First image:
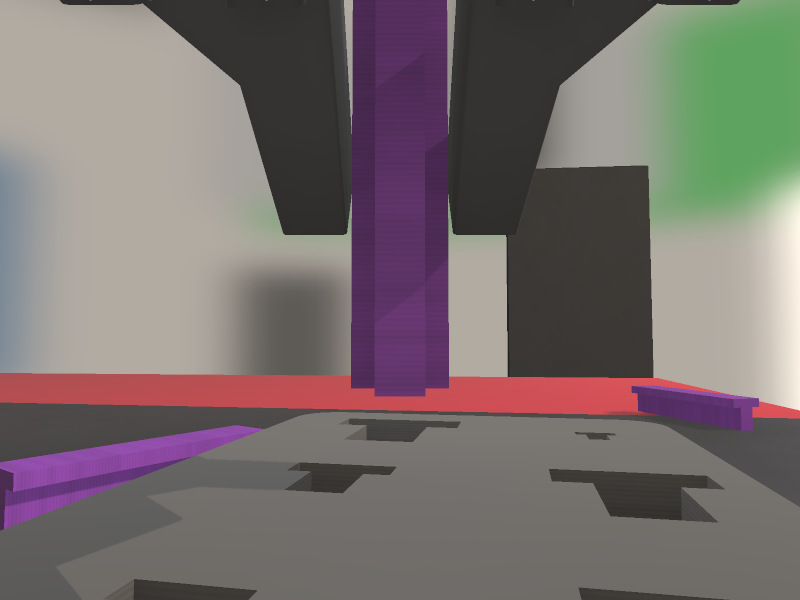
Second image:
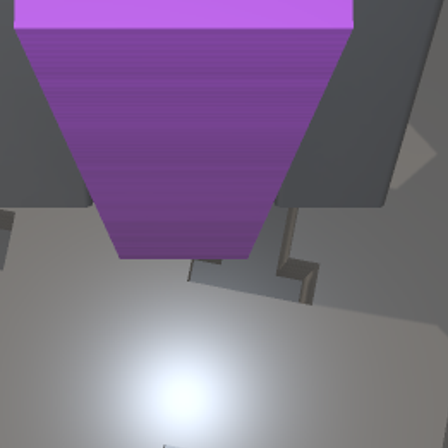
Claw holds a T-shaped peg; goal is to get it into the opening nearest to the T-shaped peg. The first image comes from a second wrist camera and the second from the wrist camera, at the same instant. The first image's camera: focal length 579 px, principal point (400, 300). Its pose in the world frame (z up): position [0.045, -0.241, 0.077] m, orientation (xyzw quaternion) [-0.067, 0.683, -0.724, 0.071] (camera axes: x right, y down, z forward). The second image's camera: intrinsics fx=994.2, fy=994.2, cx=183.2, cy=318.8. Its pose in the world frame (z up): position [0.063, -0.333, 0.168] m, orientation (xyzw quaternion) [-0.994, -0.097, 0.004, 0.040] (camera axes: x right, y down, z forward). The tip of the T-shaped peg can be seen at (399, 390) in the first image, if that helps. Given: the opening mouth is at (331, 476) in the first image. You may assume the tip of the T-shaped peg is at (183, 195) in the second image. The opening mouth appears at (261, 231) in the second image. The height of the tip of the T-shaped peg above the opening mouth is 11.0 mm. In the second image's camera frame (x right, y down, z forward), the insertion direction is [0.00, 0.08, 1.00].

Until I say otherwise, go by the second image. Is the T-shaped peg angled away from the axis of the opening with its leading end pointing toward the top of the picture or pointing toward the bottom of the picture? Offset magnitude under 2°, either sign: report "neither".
neither
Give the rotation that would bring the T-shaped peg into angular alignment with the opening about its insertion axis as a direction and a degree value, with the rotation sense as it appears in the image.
clockwise 11 deg
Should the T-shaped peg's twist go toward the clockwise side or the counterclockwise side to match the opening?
clockwise
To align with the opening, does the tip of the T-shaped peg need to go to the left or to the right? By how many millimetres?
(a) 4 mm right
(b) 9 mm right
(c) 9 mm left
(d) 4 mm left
b
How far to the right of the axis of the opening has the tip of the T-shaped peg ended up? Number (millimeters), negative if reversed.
-9
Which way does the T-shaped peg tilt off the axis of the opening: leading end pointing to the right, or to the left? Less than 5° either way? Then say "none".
none
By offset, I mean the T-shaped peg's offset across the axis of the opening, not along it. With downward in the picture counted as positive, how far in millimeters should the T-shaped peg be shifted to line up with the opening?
+2 mm
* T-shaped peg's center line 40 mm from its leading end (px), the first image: (399, 78)
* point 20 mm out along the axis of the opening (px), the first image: (332, 319)
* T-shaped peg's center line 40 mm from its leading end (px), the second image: (183, 60)
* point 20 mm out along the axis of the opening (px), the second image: (278, 194)
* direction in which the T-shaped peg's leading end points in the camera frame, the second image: [0.00, 0.08, 1.00]
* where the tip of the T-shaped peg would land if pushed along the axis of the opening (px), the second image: (183, 215)
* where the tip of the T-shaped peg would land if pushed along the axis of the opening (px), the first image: (399, 480)
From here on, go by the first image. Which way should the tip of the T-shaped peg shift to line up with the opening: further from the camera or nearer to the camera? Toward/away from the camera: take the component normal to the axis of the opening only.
further
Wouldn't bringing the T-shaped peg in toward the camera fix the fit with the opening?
No
